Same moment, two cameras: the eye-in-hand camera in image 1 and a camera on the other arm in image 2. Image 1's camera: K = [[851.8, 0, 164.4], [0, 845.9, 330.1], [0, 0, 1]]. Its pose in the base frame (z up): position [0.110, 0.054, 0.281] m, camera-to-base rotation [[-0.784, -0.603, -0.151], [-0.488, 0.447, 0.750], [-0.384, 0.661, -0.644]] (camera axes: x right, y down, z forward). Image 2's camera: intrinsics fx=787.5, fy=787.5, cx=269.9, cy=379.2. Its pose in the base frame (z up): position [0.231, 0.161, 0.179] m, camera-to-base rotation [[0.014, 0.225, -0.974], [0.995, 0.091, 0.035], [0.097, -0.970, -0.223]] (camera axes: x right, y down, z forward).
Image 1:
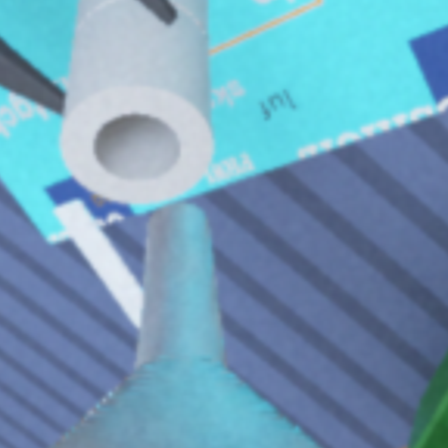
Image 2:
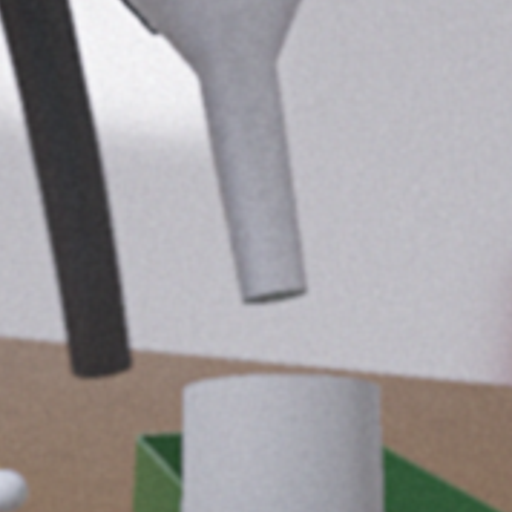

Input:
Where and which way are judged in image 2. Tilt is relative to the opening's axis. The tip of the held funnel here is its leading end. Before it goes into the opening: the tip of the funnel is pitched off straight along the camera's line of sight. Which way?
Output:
Away from the lens
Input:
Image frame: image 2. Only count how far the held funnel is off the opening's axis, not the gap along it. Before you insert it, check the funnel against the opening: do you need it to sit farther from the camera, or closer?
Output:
Closer
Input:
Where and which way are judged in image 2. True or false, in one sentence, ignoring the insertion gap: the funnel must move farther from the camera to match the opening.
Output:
False, it must not move farther from the camera.
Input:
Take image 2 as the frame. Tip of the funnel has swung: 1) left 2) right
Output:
2
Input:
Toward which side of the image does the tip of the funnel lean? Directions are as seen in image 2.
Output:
Right
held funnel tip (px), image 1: (178, 227)
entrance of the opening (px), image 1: (136, 148)
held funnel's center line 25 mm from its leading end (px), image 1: (180, 313)
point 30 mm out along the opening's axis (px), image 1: (131, 260)
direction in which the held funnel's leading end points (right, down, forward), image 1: [0.00, -0.67, 0.74]
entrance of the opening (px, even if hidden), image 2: (281, 390)
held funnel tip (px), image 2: (274, 297)
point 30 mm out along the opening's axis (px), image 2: (279, 207)
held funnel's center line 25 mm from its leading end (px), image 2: (251, 157)
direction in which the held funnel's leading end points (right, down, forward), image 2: [0.16, 0.98, -0.07]
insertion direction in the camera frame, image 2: [0.01, 0.99, -0.16]
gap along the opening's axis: 0.0176 m
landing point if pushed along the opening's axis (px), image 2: (276, 398)
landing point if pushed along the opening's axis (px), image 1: (178, 165)
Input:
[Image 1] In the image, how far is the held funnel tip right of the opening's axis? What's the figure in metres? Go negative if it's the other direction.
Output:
0.0085
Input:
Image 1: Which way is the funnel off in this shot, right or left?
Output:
It's off to the right.
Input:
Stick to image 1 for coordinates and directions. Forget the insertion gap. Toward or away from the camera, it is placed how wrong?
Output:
Too far away from the camera
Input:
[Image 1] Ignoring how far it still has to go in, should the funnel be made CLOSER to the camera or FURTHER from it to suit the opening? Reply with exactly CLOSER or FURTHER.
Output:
CLOSER
